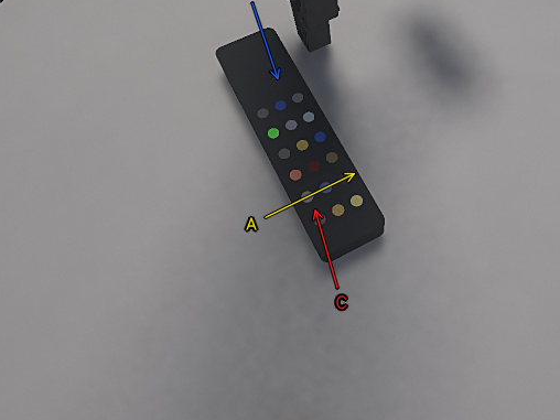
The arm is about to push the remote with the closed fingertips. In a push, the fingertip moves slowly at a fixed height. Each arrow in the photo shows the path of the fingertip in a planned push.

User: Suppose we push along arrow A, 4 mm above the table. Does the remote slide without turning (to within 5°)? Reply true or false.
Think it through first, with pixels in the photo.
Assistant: The push goes from [265, 217] to [354, 173].
In the photo, it goes mostly right.
The center of mass is at [296, 136]. Projected to the push's height, it's at [297, 140].
The push's line passes below the center of mass.
Pushing right, below the center of mass, turns it counterclockwise.
Answer: false
